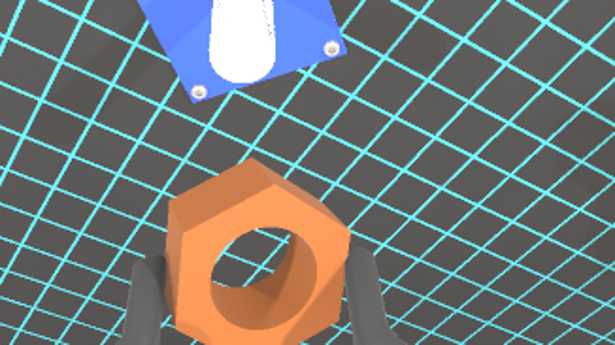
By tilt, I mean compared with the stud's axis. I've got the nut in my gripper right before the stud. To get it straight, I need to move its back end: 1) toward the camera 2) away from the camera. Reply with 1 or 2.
2

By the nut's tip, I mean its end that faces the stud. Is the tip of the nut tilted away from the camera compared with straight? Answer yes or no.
yes

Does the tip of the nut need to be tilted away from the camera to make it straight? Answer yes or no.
no

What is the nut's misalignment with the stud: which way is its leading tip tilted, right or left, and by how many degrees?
Left, 14 degrees
